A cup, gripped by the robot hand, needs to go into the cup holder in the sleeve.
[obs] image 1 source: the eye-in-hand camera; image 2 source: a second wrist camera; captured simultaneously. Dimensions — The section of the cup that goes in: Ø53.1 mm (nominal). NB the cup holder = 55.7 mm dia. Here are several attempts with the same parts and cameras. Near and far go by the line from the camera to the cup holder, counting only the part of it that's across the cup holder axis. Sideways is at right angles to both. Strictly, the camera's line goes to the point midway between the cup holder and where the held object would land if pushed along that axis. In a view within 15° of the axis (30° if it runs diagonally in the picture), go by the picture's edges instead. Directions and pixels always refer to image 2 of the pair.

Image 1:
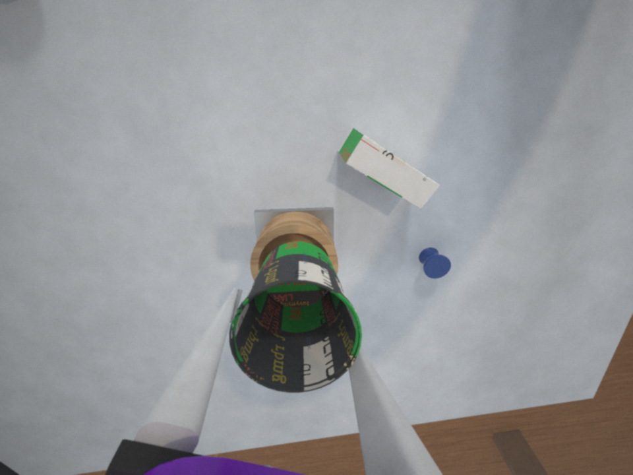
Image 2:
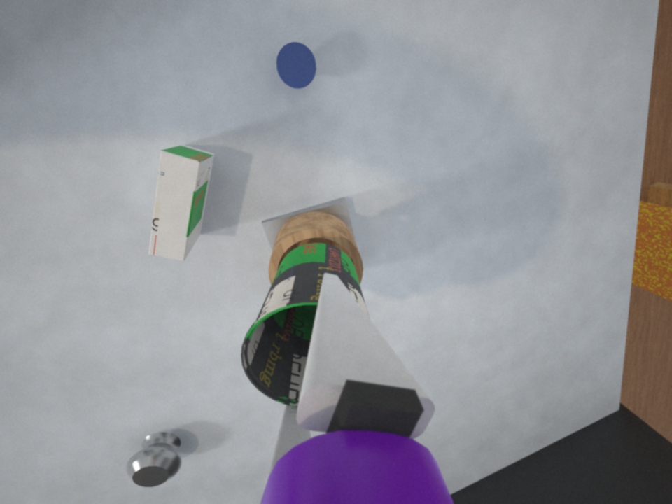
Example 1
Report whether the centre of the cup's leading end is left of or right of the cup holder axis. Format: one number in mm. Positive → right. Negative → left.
0

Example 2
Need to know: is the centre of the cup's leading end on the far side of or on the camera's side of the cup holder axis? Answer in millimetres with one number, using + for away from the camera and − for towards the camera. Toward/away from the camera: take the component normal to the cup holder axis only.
-3

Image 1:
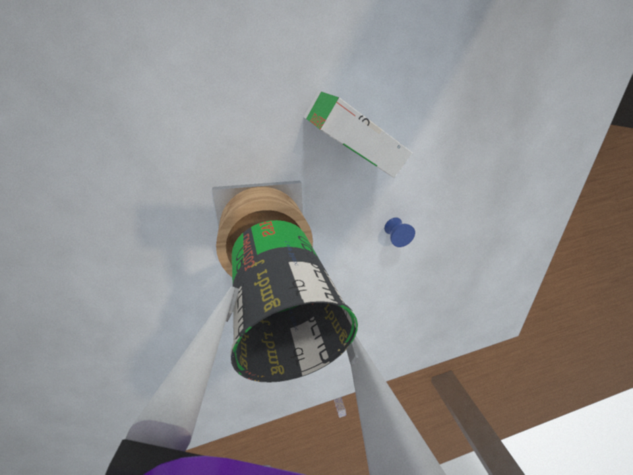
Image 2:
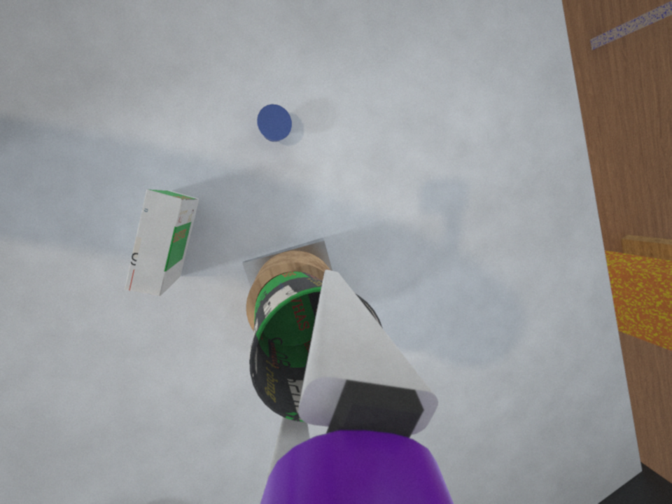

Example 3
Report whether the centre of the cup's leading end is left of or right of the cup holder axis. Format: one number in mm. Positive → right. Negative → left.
0

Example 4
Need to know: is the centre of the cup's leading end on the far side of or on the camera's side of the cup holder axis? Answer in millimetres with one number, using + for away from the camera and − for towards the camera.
-3

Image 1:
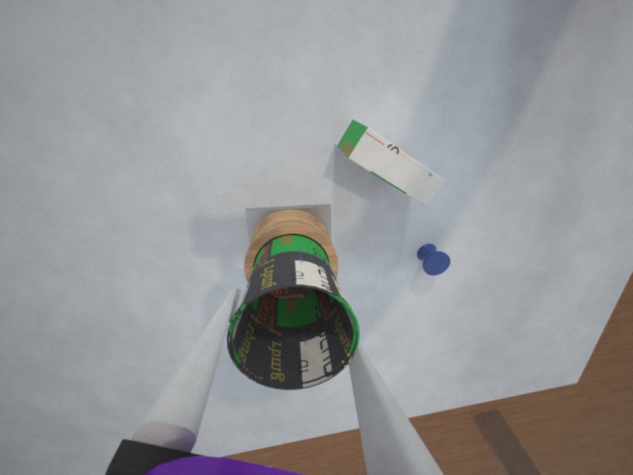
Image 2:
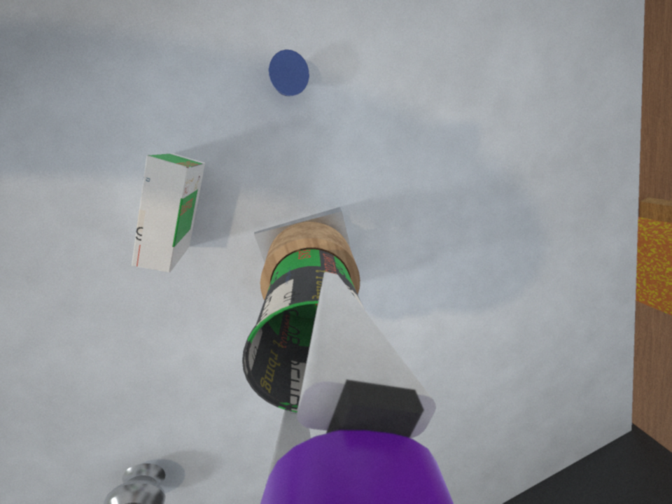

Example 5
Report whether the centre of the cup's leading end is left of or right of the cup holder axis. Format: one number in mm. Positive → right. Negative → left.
0

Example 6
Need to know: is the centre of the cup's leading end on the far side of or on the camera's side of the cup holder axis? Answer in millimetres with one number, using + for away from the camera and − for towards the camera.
0

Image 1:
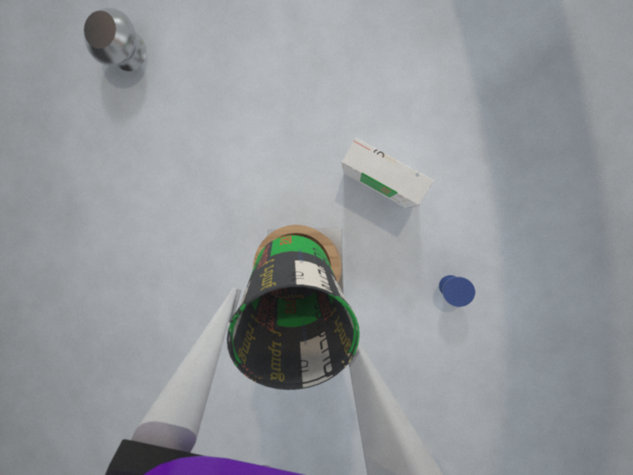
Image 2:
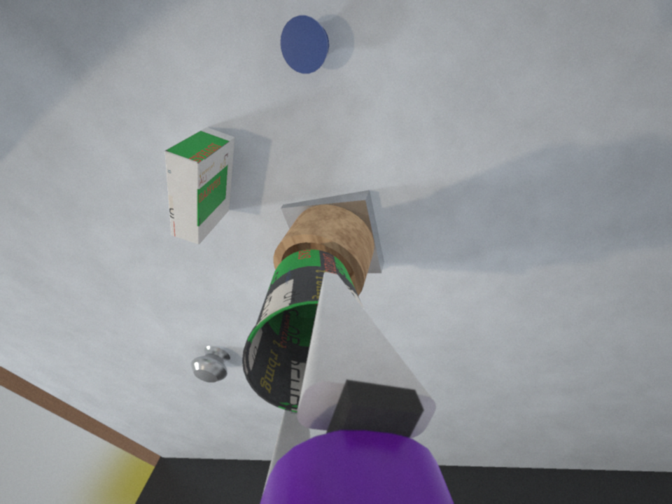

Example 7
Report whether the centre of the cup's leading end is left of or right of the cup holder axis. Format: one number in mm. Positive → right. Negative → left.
0

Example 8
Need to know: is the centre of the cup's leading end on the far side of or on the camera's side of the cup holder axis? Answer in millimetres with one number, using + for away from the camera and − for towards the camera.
0

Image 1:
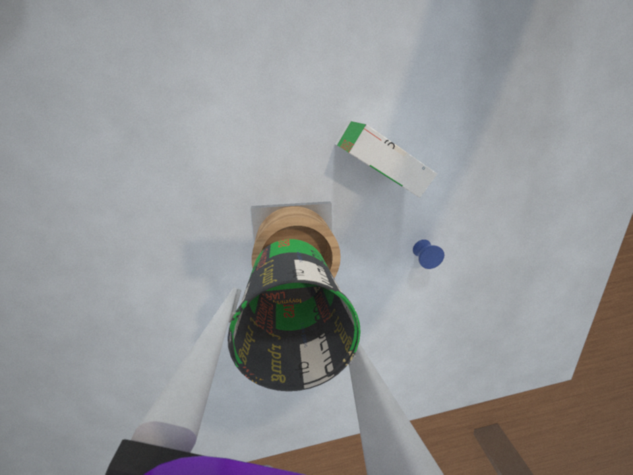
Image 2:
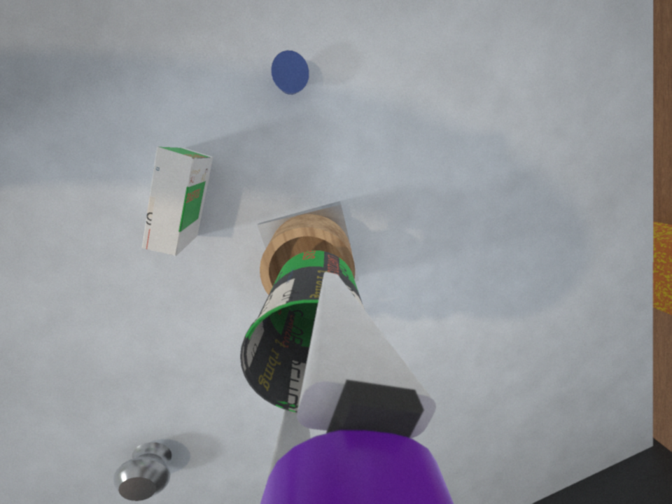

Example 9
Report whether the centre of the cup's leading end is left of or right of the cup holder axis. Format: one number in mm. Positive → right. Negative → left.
7

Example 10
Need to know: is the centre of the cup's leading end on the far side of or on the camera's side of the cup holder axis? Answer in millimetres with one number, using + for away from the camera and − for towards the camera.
4

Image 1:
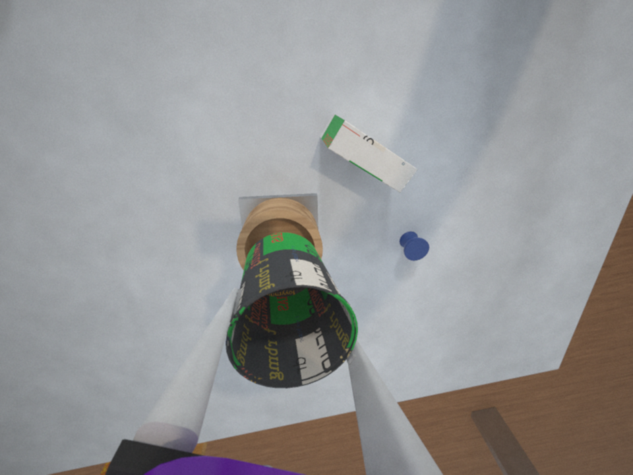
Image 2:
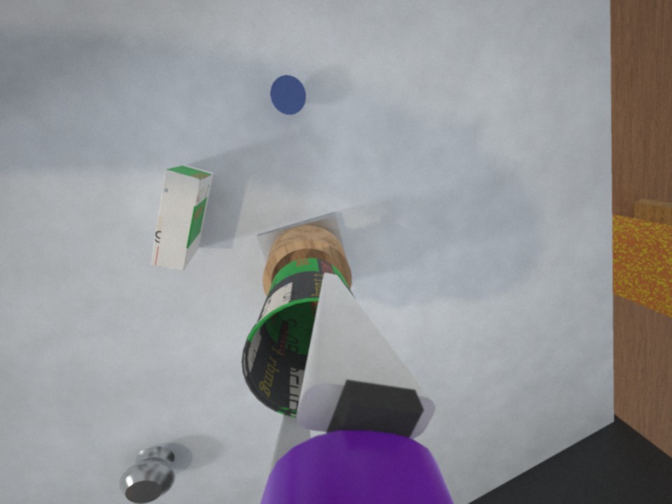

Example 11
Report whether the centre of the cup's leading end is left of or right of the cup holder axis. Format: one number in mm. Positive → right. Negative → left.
1

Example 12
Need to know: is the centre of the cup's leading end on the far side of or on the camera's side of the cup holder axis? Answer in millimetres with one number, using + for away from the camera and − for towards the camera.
-3
